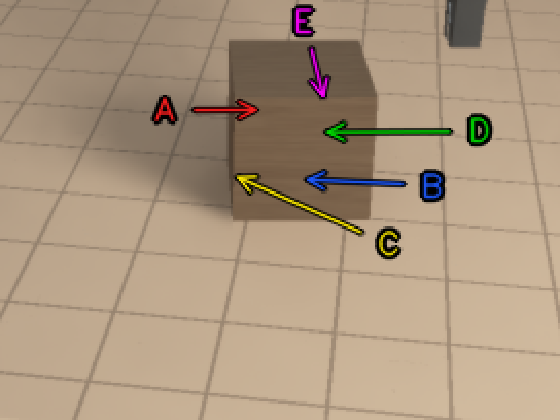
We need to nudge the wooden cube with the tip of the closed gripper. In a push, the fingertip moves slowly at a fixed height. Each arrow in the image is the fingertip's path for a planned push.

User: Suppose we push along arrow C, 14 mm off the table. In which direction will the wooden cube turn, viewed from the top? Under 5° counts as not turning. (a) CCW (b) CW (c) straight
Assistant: b
